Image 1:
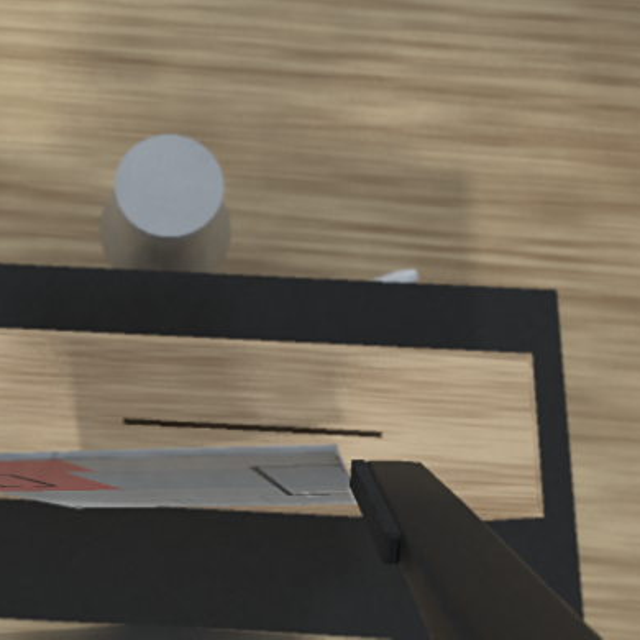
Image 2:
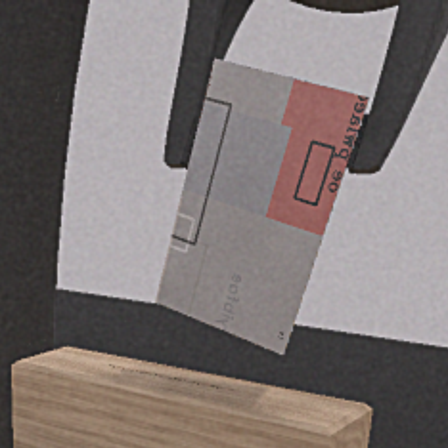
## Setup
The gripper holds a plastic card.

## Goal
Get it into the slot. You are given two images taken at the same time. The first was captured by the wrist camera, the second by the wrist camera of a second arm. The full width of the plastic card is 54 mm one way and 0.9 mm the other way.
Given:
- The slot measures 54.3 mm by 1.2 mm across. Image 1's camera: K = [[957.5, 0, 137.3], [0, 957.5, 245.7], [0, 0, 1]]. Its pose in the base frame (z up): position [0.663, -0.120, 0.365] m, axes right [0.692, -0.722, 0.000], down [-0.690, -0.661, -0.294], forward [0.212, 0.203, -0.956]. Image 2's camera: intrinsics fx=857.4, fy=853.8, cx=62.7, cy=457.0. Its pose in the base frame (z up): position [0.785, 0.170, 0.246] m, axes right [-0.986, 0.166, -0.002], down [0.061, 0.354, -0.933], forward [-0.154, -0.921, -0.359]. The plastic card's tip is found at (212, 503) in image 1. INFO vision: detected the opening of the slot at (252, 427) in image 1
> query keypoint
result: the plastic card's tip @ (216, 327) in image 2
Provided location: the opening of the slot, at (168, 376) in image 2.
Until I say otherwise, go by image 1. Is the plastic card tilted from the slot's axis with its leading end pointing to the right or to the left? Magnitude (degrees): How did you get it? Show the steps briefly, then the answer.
Leading end at (212, 503)
50 mm back along its center line: (153, 482)
If it were straight, that would be at (239, 490)
The difference has a component of 85.2 px to the left
At about 7.15 px/mm, that's 85.2 / 7.15 = 11.9 mm
Its tail end leans asin(11.9 / 50) = 14° that way, so its leading end points to the right
Answer: right, 14°
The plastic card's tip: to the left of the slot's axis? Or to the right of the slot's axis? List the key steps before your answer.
Leading end at (212, 503), slot at (252, 427)
Gap along the axis ≈ 16.8 mm
Pushed straight in, it lands at (206, 506)
Its miss has a component of 48.3 px to the left
Scale that way ≈ 4.8 px/mm
Offset = 48.3 / 4.8 = 10.1 mm
Answer: left
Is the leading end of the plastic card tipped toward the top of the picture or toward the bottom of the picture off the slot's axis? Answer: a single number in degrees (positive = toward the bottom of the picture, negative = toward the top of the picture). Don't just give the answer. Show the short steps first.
Leading end at (212, 503)
50 mm back along its center line: (153, 482)
If it were straight, that would be at (239, 490)
The difference has a component of 8.9 px toward the top of the picture
At about 7.36 px/mm, that's 8.9 / 7.36 = 1.2 mm
Its tail end leans asin(1.2 / 50) = 1° that way, so its leading end points toward the bottom of the picture
Answer: 1
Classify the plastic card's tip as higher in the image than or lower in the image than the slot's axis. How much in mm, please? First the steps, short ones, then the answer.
Leading end at (212, 503), slot at (252, 427)
Gap along the axis ≈ 16.8 mm
Pushed straight in, it lands at (206, 506)
Its miss has a component of 78.9 px toward the bottom of the picture
Scale that way ≈ 4.92 px/mm
Offset = 78.9 / 4.92 = 16.0 mm
Answer: lower, 16.0 mm
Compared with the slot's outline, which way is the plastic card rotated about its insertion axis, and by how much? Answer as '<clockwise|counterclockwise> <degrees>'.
counterclockwise 3
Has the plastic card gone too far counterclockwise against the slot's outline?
Yes
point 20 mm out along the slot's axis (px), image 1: (264, 415)
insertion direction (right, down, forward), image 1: [0.00, 0.29, 0.96]
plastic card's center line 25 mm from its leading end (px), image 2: (235, 262)
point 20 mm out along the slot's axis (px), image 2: (171, 323)
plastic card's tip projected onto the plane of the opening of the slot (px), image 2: (214, 371)
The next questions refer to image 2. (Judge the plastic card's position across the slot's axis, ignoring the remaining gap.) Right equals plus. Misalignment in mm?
16.4 mm
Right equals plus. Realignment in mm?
-16.4 mm
